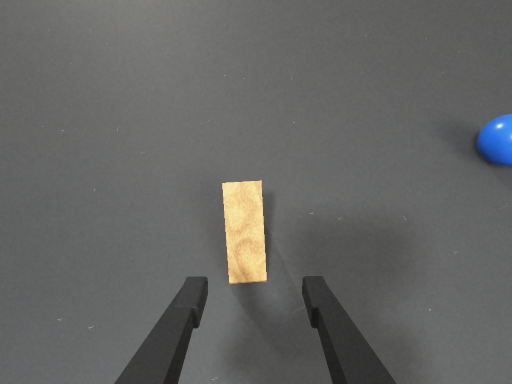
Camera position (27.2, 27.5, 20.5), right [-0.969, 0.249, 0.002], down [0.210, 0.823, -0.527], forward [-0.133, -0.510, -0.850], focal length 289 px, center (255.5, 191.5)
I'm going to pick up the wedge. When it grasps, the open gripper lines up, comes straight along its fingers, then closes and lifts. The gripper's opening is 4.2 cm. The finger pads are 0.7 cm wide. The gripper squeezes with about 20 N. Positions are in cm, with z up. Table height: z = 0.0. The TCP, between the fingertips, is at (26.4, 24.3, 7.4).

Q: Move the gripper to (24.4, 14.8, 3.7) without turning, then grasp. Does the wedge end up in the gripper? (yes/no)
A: no

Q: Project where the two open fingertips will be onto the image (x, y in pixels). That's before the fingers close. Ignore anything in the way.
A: (221, 162) and (278, 162)

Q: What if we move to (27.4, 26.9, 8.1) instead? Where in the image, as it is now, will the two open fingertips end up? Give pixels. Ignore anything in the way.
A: (192, 354) and (304, 354)
